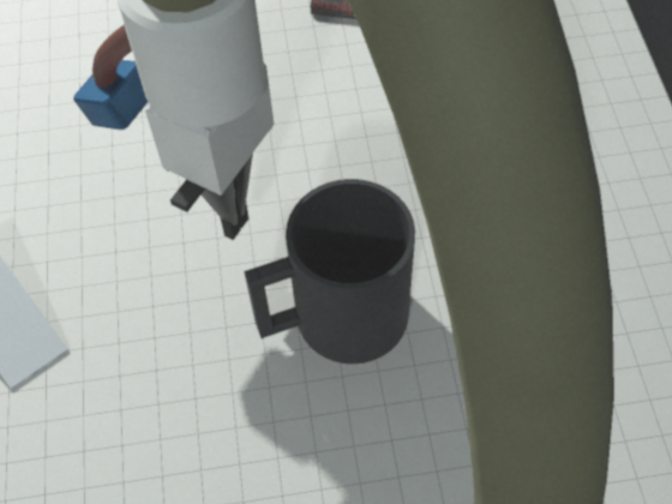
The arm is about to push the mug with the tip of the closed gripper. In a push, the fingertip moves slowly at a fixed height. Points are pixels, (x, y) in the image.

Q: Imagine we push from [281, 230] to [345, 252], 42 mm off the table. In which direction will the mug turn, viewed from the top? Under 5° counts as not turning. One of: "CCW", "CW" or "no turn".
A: CW
